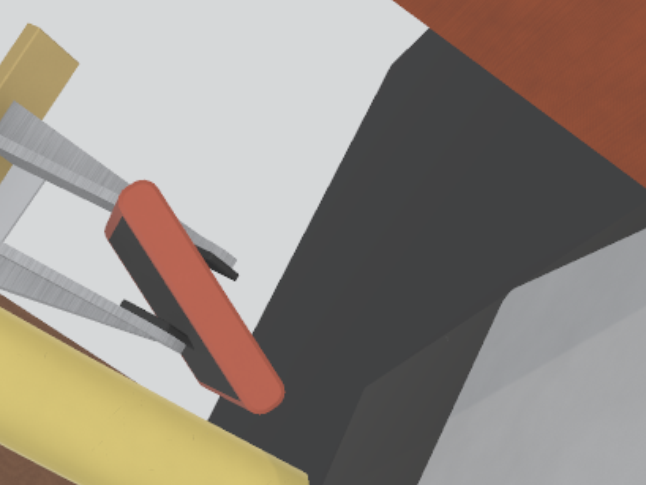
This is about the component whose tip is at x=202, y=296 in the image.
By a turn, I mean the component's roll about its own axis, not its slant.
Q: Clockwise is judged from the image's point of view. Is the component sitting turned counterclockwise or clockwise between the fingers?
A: Clockwise
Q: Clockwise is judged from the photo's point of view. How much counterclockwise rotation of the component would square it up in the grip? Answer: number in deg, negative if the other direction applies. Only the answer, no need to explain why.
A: 26
